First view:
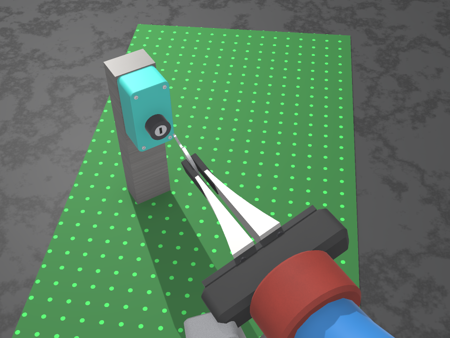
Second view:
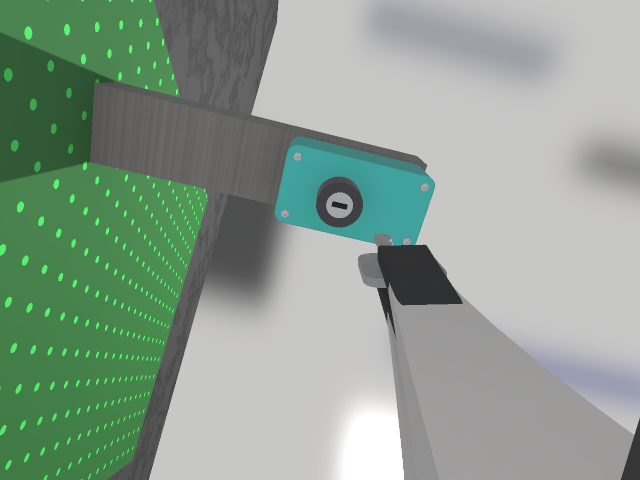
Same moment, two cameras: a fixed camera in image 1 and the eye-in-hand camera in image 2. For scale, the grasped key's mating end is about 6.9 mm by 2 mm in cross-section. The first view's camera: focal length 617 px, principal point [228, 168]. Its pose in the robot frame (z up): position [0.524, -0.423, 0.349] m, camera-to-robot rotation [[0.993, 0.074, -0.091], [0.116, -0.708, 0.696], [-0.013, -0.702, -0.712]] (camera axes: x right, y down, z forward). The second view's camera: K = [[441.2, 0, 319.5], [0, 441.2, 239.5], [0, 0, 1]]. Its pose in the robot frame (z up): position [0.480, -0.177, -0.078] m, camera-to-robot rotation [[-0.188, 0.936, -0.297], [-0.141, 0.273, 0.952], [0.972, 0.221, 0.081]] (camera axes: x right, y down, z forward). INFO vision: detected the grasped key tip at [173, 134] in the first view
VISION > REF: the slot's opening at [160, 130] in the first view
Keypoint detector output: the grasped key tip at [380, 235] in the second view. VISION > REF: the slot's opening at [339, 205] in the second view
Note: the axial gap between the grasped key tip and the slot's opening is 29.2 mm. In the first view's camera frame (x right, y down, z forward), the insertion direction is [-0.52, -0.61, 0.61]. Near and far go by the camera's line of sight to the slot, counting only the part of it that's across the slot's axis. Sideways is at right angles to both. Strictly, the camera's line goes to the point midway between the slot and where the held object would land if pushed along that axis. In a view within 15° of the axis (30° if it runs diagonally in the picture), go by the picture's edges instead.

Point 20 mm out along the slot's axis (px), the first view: [170, 142]
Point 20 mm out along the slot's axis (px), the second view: [341, 218]
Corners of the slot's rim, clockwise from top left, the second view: [332, 200], [348, 204], [346, 209], [331, 206]
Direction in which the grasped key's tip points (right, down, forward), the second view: [-0.02, -0.27, 0.96]
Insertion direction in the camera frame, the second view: [0.00, -0.36, 0.93]
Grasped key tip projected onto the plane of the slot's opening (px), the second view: [373, 214]
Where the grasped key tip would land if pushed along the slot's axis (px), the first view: [159, 117]
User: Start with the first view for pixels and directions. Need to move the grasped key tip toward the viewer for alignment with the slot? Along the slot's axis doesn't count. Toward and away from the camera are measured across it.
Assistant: No
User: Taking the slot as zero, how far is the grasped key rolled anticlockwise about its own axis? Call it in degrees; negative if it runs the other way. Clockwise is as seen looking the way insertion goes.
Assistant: 15
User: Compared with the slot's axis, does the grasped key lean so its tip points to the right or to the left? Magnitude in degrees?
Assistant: 5° right
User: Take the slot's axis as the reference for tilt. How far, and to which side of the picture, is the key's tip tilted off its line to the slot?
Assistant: 5° to the right
